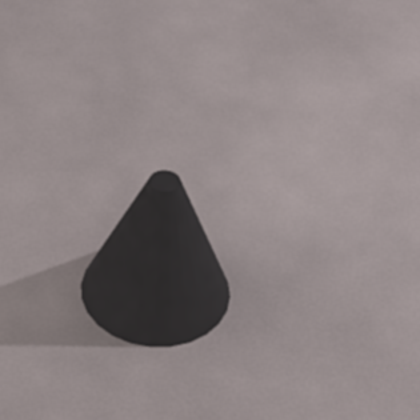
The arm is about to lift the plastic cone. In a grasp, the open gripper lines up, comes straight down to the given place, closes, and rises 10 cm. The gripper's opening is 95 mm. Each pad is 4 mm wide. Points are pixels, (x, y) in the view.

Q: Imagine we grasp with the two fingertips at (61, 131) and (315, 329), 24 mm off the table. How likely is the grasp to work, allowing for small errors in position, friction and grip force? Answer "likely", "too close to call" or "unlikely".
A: too close to call
